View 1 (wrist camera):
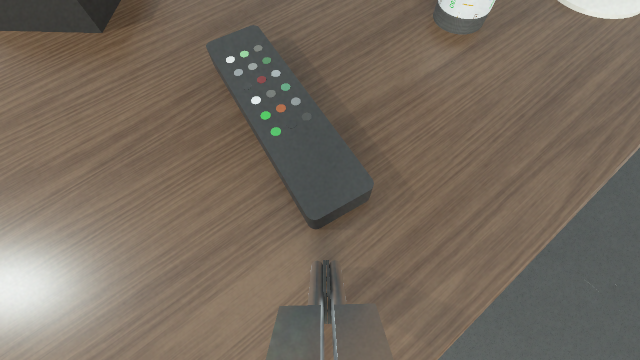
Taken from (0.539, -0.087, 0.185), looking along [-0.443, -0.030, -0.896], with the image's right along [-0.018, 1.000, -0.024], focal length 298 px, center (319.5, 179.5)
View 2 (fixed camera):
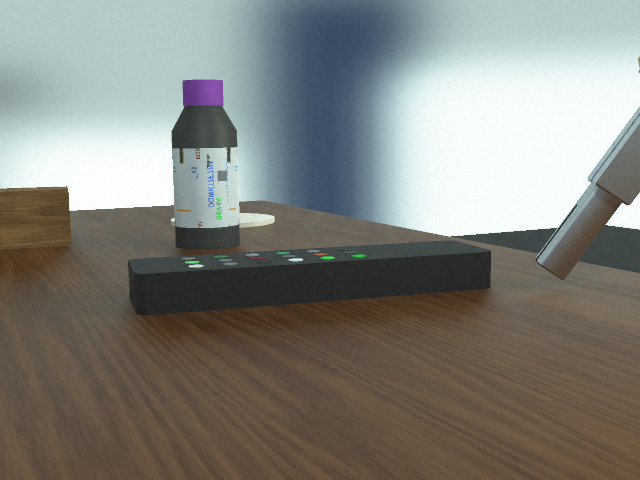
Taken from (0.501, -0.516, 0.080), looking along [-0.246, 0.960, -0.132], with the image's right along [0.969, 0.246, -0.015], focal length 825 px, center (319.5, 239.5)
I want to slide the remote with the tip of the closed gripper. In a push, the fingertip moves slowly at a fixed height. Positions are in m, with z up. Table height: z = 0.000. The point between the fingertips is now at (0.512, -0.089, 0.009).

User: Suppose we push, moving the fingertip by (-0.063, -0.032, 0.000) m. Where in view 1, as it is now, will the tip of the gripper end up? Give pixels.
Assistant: (279, 175)

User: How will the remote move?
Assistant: It slides along with almost no turn.

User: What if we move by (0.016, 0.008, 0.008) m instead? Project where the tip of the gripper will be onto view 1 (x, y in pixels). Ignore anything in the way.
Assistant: (340, 303)

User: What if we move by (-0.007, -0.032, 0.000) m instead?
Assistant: (272, 260)
